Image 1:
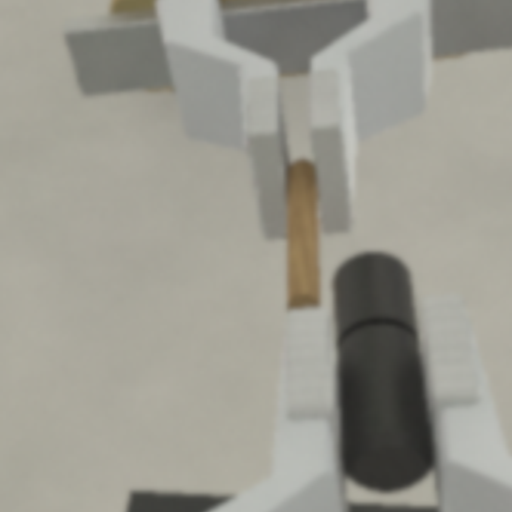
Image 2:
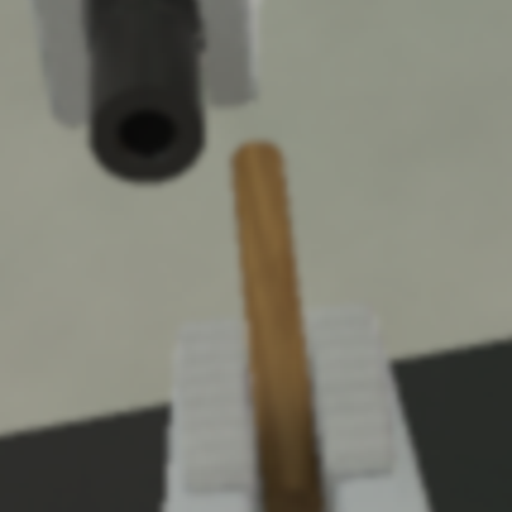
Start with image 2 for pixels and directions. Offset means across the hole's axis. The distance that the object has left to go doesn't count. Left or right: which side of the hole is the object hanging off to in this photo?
right
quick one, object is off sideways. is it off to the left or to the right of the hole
to the right
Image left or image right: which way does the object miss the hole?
Image right
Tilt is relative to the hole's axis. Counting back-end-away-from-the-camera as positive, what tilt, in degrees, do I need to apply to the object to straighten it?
-6 degrees
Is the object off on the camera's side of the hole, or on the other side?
the other side
